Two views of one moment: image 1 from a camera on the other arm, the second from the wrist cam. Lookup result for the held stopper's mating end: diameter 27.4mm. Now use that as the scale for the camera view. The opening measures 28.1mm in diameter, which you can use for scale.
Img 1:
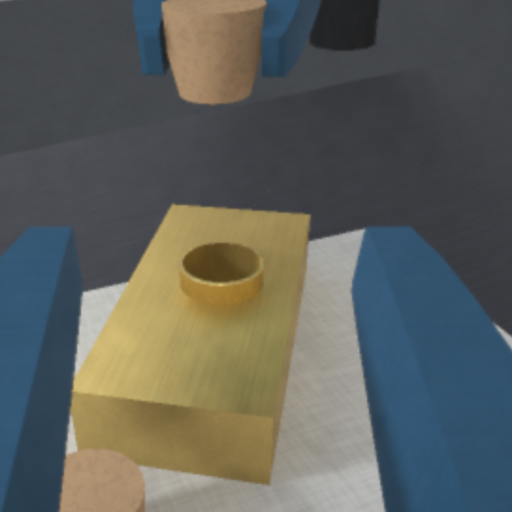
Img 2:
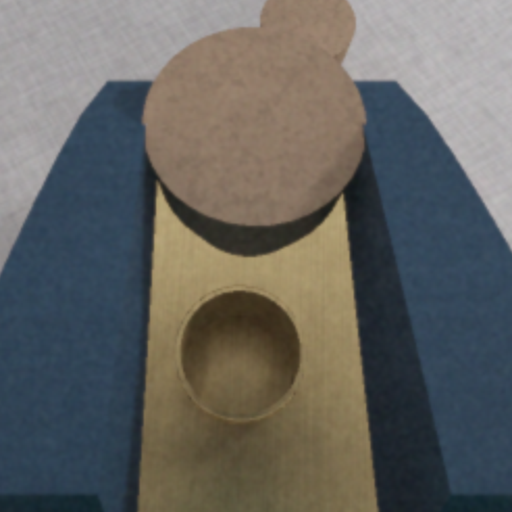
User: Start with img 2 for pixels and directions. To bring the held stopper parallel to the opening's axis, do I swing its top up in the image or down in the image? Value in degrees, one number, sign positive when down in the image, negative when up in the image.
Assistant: 0.0
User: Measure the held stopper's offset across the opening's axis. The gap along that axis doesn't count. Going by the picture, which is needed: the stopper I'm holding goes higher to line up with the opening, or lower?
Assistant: lower
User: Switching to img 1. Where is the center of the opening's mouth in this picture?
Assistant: [221, 261]
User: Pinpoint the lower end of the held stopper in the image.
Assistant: [215, 92]
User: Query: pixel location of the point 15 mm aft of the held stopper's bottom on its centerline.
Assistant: [214, 40]
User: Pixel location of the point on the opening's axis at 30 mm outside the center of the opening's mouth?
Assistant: [220, 185]
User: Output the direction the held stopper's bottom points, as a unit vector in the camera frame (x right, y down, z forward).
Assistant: [0.03, 0.84, 0.54]
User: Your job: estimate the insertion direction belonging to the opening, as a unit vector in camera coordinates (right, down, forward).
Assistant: [0.03, 0.84, 0.54]
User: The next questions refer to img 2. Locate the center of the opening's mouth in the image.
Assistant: [240, 350]
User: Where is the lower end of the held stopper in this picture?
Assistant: [248, 193]
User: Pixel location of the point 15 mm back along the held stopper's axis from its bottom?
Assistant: [251, 153]
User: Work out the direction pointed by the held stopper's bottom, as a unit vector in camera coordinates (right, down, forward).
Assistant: [0.00, 0.43, 0.90]
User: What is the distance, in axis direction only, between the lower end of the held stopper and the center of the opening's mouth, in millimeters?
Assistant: 65.1
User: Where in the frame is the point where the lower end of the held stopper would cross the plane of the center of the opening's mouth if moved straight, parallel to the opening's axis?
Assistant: [239, 298]
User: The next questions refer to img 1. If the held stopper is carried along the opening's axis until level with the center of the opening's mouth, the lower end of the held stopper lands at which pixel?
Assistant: [217, 279]
